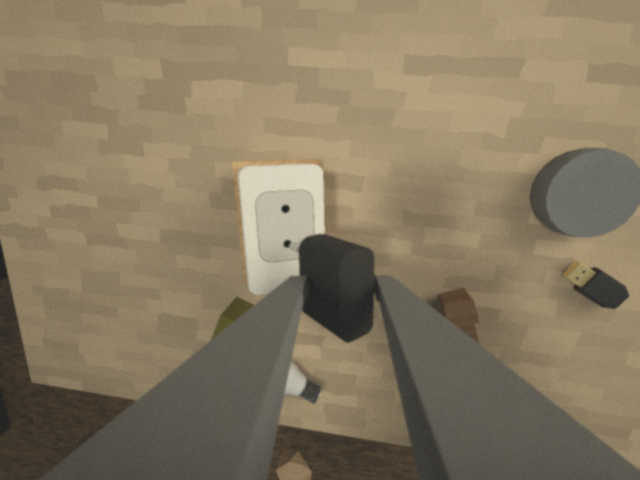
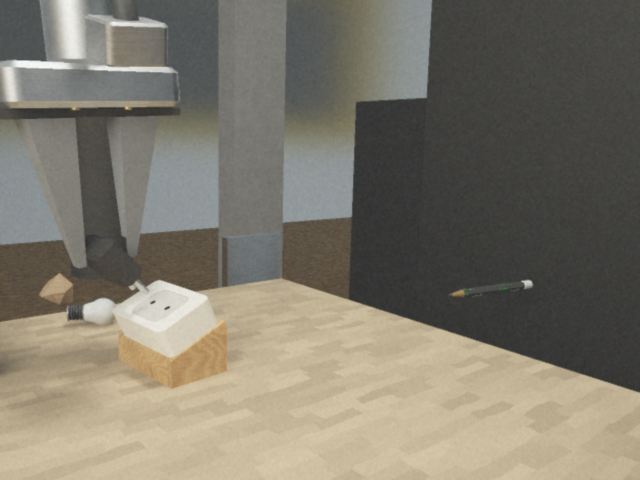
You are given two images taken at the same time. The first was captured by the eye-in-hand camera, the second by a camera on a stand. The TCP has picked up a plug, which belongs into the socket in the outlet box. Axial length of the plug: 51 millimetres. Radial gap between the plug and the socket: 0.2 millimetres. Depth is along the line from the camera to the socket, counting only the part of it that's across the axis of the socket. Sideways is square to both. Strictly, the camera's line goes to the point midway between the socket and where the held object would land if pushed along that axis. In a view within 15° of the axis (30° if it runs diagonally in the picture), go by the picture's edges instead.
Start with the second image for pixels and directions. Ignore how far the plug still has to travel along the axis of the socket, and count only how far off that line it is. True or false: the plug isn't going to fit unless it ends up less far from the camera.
True
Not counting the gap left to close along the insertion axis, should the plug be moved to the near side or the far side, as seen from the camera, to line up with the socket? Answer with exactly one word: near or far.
near
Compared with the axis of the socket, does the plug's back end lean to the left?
Yes
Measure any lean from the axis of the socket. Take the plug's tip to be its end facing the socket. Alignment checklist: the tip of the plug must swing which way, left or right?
left
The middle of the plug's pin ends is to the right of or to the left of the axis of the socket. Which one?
Left
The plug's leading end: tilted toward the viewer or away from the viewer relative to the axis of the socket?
Away
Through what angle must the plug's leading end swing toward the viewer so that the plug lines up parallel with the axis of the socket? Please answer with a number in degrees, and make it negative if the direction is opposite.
8
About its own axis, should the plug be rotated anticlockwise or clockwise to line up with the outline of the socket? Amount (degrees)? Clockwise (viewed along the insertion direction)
0°
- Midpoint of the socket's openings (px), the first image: (286, 226)
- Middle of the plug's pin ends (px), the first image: (293, 263)
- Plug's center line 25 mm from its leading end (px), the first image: (322, 278)
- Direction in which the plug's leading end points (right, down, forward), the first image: [-0.60, -0.19, 0.78]
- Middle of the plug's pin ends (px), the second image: (140, 290)
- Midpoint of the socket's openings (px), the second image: (160, 305)
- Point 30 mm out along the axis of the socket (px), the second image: (143, 269)
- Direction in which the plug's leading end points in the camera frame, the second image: [0.46, 0.65, 0.61]
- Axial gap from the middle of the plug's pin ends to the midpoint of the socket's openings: 9.3 mm
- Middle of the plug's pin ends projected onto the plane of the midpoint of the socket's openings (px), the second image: (145, 300)
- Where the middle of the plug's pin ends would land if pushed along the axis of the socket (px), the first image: (290, 258)
